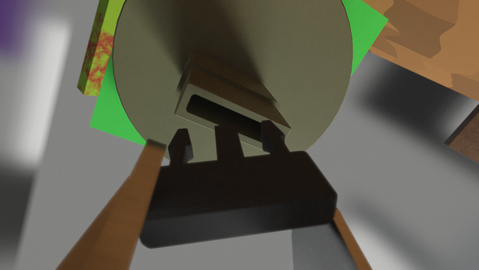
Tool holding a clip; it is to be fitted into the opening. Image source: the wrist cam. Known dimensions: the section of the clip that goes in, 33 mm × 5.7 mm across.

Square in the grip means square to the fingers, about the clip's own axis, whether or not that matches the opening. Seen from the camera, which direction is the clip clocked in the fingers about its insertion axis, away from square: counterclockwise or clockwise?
counterclockwise

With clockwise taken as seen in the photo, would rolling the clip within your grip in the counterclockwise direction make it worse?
Yes

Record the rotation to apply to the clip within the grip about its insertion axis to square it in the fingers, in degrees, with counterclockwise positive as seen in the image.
-30°

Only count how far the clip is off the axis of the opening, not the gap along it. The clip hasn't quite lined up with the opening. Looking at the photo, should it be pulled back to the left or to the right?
It should be pulled back to the right.

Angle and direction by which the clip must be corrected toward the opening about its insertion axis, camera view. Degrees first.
30° clockwise
